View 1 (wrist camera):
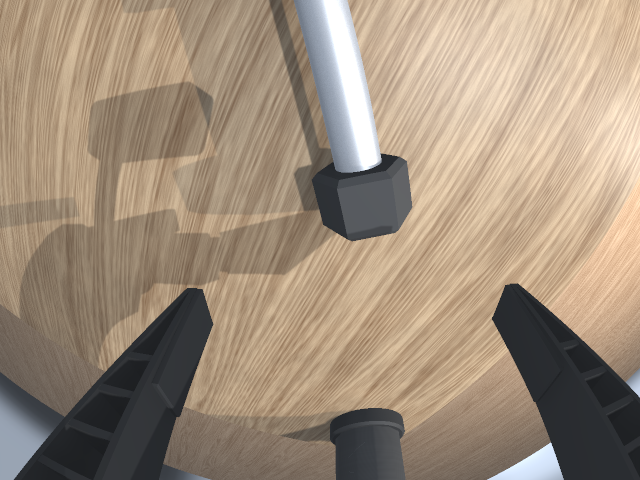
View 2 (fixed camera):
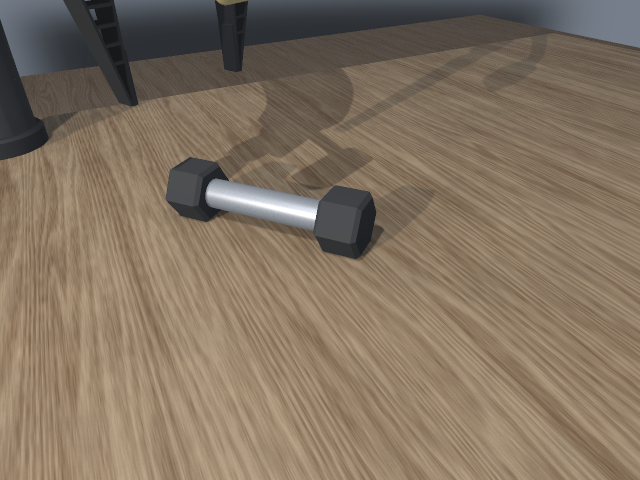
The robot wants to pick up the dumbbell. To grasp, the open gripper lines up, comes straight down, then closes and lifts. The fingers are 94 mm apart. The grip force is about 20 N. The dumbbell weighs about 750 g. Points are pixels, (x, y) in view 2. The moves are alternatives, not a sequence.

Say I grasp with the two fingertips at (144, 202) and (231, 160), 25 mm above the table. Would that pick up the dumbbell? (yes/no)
no

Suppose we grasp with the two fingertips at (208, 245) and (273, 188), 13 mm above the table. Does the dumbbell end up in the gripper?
Yes

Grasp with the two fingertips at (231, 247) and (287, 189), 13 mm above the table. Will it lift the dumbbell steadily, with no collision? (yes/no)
yes

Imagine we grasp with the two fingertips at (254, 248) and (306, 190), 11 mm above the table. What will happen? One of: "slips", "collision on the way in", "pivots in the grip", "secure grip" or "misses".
secure grip

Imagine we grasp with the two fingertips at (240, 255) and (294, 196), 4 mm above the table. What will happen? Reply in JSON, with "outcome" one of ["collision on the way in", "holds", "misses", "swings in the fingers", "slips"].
{"outcome": "holds"}
